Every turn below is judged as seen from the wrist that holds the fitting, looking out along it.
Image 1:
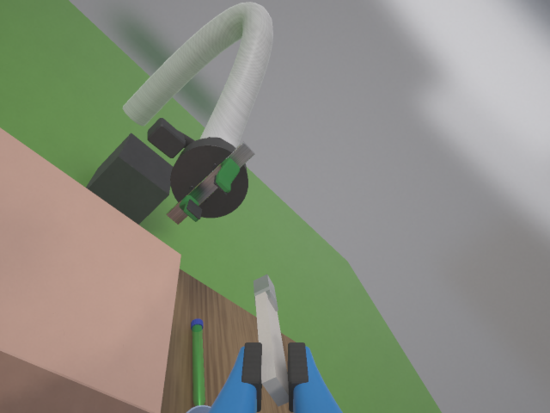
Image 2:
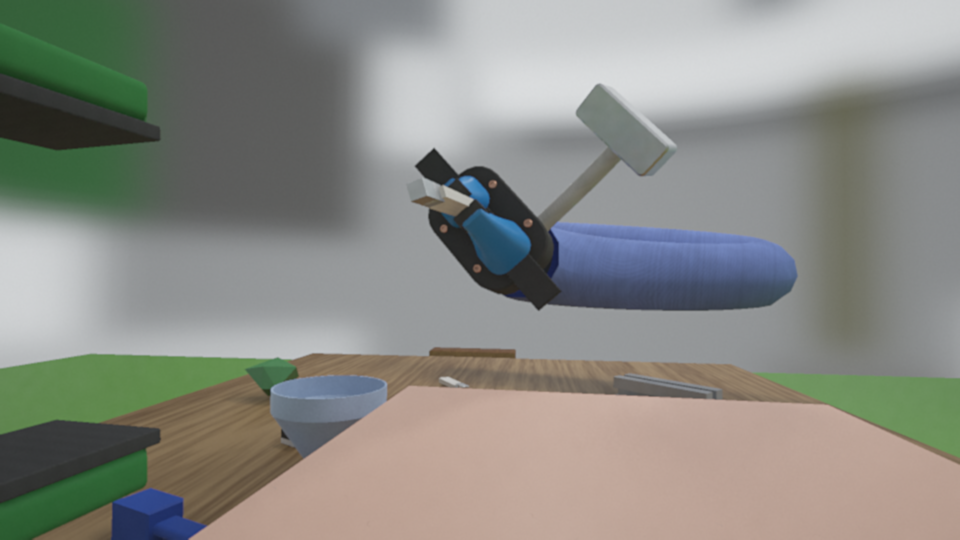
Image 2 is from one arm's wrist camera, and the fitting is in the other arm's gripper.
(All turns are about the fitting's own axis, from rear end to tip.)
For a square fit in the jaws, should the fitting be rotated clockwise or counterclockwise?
clockwise
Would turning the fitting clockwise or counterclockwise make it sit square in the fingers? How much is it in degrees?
clockwise, 26 degrees
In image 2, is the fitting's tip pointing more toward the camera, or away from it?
toward
